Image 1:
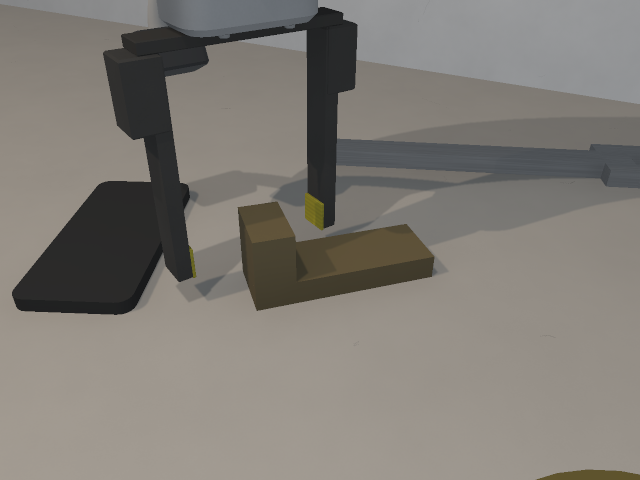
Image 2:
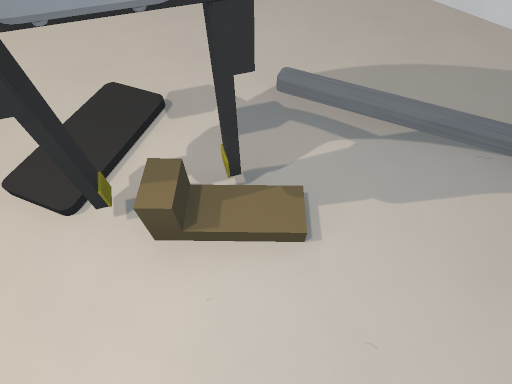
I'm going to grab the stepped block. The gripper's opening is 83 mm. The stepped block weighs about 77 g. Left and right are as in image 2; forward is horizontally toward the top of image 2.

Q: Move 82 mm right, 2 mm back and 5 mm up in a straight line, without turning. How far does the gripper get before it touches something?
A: About 30 mm
